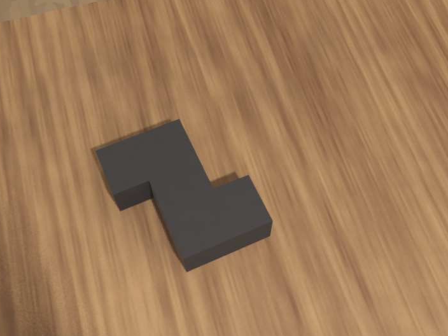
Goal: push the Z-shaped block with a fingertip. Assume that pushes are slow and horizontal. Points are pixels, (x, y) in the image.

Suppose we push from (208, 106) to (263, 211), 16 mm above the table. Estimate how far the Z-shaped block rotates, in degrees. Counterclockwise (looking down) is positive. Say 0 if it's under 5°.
-25
